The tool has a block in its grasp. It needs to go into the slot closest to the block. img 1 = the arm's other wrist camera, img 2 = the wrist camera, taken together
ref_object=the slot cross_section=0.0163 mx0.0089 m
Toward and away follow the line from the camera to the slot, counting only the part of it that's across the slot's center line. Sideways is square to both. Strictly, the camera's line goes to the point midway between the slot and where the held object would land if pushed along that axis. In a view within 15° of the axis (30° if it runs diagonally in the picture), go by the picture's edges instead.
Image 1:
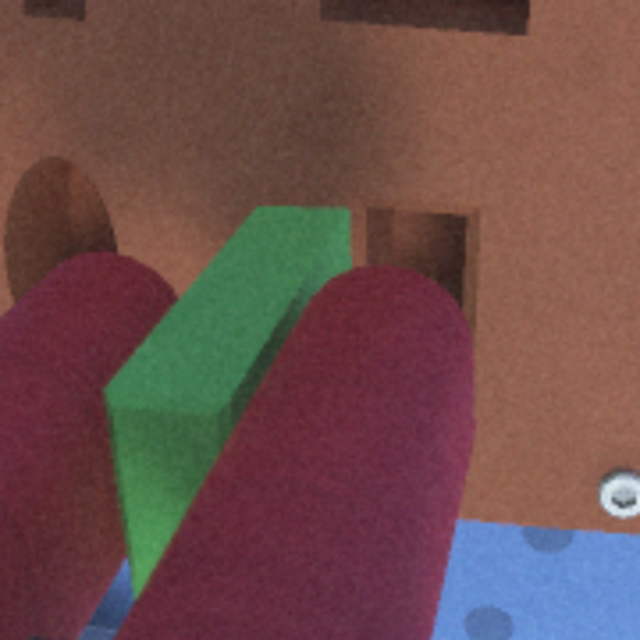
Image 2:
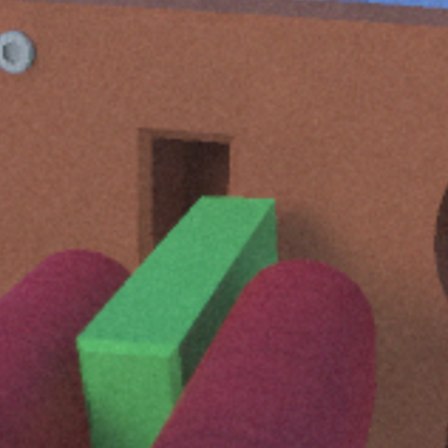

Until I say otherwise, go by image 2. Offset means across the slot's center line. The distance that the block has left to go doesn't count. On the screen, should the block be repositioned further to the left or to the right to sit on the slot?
It should be repositioned further to the left.
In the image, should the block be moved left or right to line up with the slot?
Left
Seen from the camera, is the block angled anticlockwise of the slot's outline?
Yes
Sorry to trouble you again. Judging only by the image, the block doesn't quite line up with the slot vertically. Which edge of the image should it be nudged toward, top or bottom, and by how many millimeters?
Top, 3.4 mm
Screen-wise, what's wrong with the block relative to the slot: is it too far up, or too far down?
It's too far down on the screen.
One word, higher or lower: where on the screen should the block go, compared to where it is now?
higher
